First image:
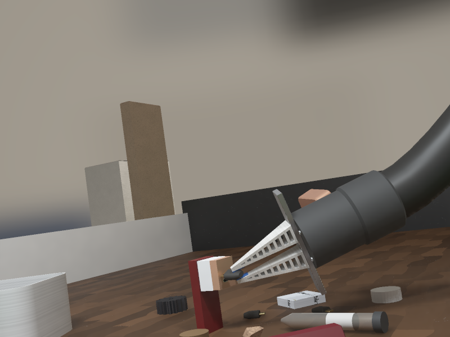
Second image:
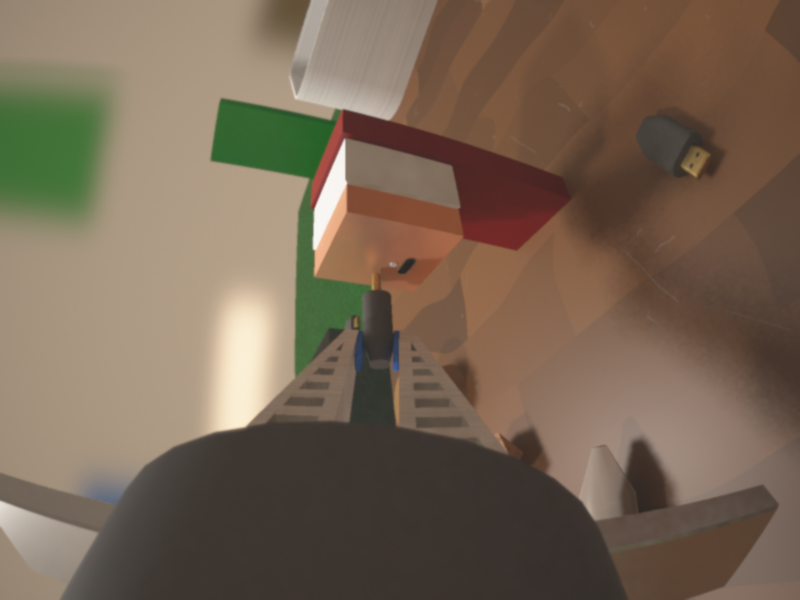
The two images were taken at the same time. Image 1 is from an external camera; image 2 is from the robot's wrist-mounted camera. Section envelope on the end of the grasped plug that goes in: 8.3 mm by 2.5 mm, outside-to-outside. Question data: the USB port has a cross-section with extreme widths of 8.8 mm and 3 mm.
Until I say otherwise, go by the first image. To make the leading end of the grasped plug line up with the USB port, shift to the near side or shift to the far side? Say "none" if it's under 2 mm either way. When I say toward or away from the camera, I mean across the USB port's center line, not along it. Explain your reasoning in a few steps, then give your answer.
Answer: The first image: tip at [222, 274], USB port at [225, 279]
The second image: tip at [376, 278], USB port at [406, 266]
Let g be the gap along the axis, d the offset away from the first image's camera, and s the offset downward in the first image
s ≈ -5.8 mm
In the first image it looks -3.6 mm out along the axis: 0.81 g + 0.58 d = -3.6
In the second image it looks 2.8 mm out along the axis: 0.85 g - 0.43 d + 0.31 s = 2.8
Solving: g = 1.3 mm, d = -8.1 mm
So: Far side

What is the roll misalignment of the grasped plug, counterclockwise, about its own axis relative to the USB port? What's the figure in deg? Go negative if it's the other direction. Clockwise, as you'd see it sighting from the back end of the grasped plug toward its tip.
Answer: 24

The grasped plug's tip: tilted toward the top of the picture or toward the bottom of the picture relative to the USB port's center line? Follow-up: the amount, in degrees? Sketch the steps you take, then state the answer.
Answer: Tip at [222, 274]
20 mm back along its center line: [236, 274]
If it were straight, that would be at [237, 274]
The difference has a component of 0.2 px toward the bottom of the picture
At about 0.92 px/mm, that's 0.2 / 0.92 = 0.2 mm
Its back end leans asin(0.2 / 20) = 1° that way, so its tip points toward the top of the picture
So: Up, 1°

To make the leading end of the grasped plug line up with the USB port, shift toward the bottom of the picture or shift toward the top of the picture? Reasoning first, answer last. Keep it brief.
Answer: Tip at [222, 274], USB port at [225, 279]
Gap along the axis ≈ 1.4 mm
Pushed straight in, it lands at [221, 274]
Its miss has a component of 5.2 px toward the top of the picture
Scale that way ≈ 0.9 px/mm
Offset = 5.2 / 0.9 = 5.8 mm
So: Down

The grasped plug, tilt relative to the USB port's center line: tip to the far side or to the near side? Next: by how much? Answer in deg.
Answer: Far side, 3°
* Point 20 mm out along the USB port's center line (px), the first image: [240, 279]
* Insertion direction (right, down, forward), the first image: [-0.81, 0.15, 0.56]
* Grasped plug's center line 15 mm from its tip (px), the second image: [378, 325]
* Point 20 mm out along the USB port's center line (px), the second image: [412, 327]
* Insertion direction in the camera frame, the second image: [-0.08, -0.88, 0.47]
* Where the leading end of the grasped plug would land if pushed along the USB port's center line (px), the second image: [376, 275]

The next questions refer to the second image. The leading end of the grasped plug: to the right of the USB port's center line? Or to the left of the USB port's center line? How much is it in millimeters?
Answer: Left, 9.3 mm

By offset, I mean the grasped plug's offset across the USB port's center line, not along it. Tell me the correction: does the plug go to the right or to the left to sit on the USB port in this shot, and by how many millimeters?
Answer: To the right, 9.3 millimeters

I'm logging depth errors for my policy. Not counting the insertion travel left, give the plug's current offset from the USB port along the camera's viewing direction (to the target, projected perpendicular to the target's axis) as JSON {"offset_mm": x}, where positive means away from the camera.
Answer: {"offset_mm": 3.4}

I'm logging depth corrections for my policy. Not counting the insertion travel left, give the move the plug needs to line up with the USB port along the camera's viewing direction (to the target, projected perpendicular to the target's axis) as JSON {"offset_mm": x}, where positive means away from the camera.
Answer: {"offset_mm": -3.4}

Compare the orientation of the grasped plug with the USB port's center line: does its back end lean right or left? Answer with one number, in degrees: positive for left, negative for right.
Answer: 1

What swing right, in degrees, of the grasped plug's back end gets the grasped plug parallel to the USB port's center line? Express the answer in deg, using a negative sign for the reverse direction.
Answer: 1
